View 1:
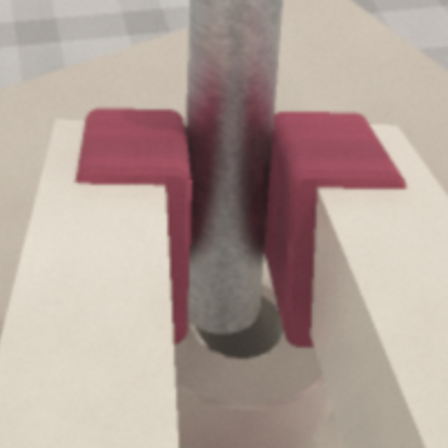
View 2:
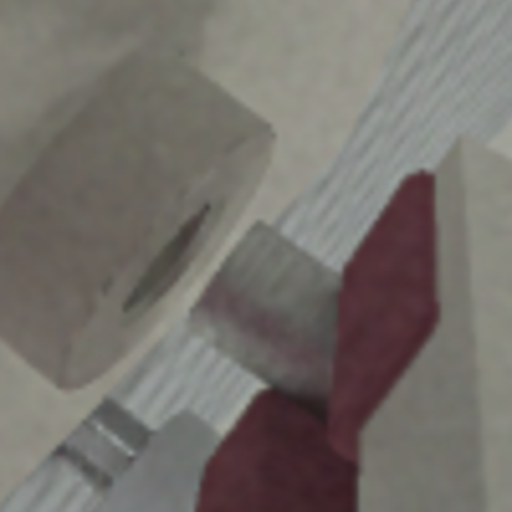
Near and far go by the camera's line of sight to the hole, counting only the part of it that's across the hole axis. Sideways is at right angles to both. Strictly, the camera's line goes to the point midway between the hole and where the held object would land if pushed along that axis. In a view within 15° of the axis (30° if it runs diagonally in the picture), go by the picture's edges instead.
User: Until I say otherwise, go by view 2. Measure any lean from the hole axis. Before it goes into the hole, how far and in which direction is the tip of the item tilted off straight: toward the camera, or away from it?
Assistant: 5° toward the camera

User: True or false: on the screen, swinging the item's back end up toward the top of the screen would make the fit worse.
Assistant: True

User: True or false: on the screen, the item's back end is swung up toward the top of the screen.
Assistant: True

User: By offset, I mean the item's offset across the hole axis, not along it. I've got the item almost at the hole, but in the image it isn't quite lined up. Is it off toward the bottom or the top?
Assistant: top

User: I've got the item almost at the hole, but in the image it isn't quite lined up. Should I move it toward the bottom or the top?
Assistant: bottom

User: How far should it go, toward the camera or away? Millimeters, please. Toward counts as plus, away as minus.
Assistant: -2.3 mm

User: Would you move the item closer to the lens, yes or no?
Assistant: No

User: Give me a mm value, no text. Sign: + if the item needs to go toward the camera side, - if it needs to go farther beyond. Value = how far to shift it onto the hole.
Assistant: -2.3
